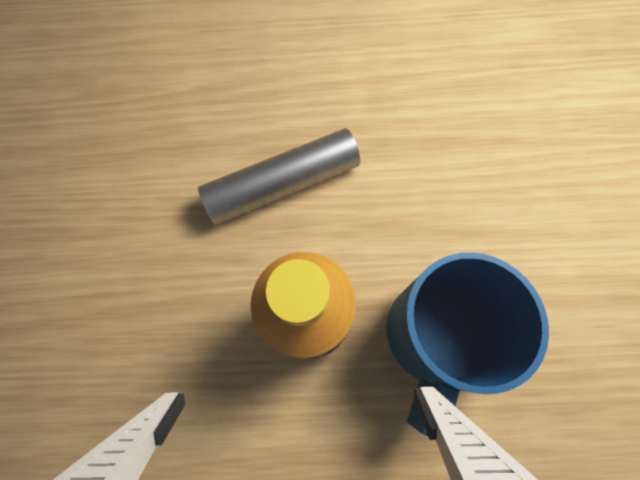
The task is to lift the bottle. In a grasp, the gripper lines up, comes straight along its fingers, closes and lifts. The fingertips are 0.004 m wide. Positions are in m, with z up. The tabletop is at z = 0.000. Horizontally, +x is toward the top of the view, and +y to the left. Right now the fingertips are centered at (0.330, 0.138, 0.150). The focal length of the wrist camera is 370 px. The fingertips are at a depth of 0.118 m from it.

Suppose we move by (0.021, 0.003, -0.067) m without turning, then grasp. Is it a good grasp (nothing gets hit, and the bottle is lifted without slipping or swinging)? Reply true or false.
false

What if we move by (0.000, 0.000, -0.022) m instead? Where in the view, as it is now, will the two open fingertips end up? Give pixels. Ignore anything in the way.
(206, 393) and (401, 389)

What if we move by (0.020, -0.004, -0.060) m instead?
(242, 344) and (391, 340)
